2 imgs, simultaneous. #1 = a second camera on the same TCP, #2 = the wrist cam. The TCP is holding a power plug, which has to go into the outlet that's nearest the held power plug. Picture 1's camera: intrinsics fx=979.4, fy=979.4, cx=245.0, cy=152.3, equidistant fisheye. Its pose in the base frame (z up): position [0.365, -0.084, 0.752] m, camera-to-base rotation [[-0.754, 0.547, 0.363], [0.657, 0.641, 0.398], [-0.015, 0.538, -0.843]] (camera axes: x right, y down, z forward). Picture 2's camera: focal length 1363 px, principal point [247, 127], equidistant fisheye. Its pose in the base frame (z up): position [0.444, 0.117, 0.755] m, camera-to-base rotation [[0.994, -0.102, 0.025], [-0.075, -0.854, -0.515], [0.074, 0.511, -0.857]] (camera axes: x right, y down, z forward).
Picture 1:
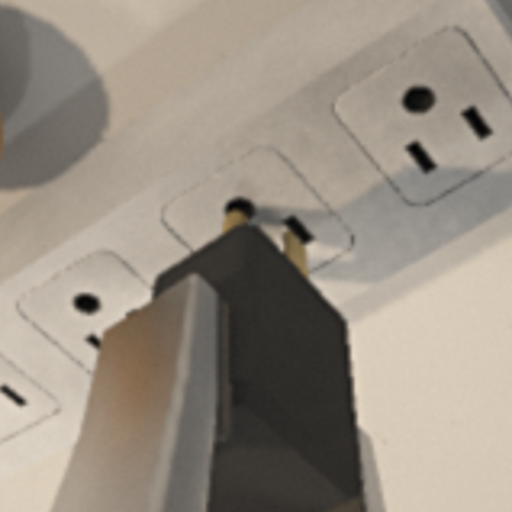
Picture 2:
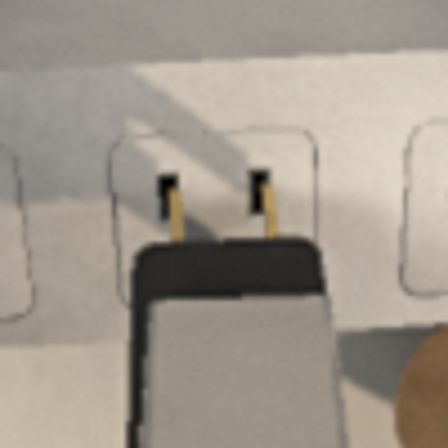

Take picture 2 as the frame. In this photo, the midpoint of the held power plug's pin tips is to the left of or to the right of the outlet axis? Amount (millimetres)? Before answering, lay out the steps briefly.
Tip at [224, 234], outlet at [215, 224]
Gap along the axis ≈ 2.6 mm
Pushed straight in, it lands at [223, 224]
Its miss has a component of 7.9 px to the right
Scale that way ≈ 6.99 px/mm
Offset = 7.9 / 6.99 = 1.1 mm
So: 1.1 mm right
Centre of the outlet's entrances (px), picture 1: [258, 229]
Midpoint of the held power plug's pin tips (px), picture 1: [253, 239]
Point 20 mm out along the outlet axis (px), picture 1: [257, 294]
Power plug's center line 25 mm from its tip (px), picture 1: [251, 320]
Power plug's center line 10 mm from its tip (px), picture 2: [226, 279]
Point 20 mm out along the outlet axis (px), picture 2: [223, 311]
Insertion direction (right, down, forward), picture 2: [-0.07, -0.51, 0.86]
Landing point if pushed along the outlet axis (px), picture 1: [253, 232]
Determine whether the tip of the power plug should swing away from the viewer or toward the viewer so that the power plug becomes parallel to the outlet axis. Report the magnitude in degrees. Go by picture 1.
3° toward
